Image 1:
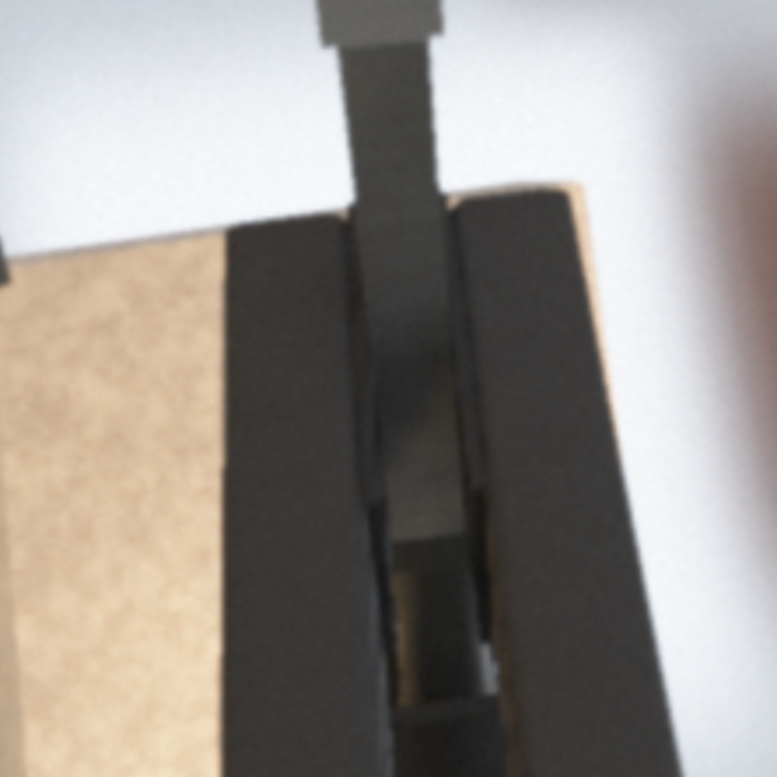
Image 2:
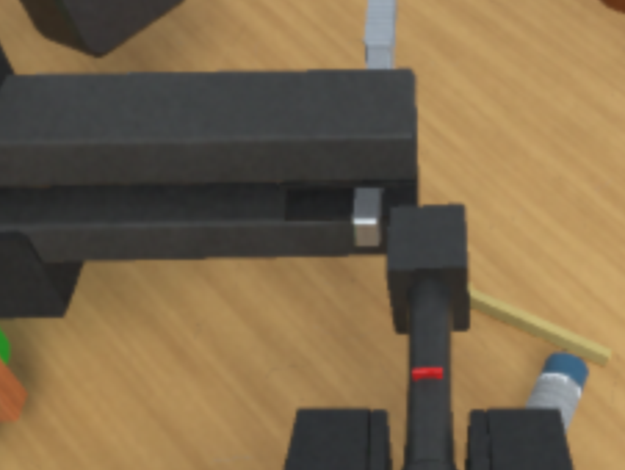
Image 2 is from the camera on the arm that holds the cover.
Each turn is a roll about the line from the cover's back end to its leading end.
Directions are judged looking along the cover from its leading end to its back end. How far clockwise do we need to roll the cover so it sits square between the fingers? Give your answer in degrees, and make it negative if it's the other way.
-4
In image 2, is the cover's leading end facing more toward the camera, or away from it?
Away
